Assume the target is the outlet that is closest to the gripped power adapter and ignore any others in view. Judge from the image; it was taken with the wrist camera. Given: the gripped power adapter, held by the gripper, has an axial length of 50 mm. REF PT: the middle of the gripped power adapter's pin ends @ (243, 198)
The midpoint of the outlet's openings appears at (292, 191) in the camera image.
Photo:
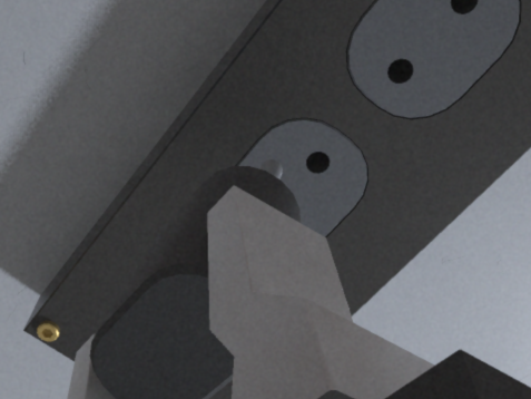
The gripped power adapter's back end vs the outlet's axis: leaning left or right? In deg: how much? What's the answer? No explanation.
11.9° left
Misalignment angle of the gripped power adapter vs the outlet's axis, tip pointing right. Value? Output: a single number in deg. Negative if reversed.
11.9
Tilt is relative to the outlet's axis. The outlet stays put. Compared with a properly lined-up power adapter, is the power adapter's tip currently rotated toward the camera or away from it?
The tip is rotated 1.6° toward the camera.
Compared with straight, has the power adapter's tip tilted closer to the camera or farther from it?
Closer to the camera.
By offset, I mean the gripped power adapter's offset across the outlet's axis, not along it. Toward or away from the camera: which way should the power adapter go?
Away from the camera
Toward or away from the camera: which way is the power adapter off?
Toward the camera
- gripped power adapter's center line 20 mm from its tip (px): (219, 247)
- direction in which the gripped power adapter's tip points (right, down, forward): [0.28, -0.47, 0.84]
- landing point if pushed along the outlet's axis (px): (244, 154)
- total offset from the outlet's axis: 15 mm
